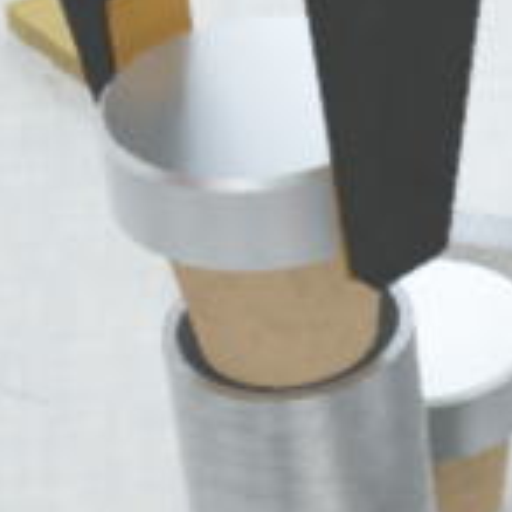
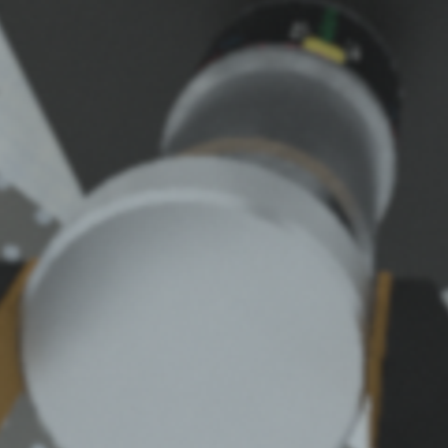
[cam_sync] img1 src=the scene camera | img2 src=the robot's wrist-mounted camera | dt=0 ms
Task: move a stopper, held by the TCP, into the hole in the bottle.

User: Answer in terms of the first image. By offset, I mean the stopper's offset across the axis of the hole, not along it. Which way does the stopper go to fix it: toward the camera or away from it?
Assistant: Away from the camera, 2.4 mm.
